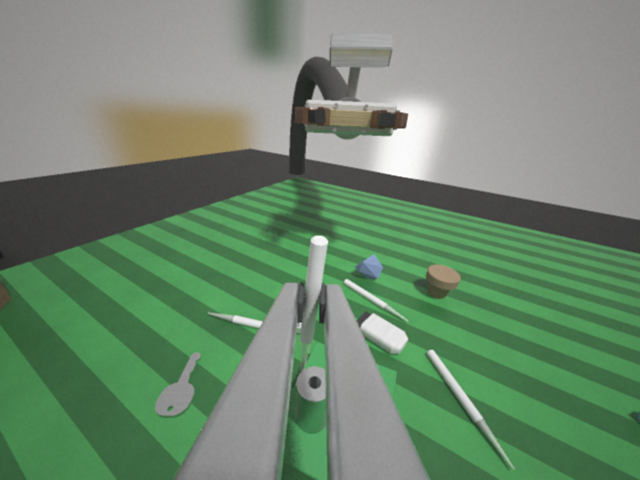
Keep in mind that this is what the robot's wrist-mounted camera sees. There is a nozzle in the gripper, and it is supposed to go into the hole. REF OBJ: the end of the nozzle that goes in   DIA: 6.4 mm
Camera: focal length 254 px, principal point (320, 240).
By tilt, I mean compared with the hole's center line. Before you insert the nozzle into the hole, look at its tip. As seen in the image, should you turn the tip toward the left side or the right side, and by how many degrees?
The right side, 3 degrees
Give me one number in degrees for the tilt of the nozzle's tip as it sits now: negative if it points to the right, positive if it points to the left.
+3°
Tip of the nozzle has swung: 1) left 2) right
1
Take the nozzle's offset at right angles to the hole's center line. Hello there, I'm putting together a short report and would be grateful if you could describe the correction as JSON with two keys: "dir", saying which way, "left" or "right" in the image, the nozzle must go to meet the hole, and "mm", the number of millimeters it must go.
{"dir": "right", "mm": 8}
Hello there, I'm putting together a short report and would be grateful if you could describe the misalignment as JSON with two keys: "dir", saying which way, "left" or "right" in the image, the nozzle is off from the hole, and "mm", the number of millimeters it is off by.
{"dir": "left", "mm": 8}
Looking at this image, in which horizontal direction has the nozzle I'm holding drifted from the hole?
To the left.
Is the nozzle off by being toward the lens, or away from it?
Away from the lens, 2 mm.
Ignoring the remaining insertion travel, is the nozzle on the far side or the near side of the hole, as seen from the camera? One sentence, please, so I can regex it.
It is on the far side.
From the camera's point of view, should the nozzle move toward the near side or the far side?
Toward the near side.
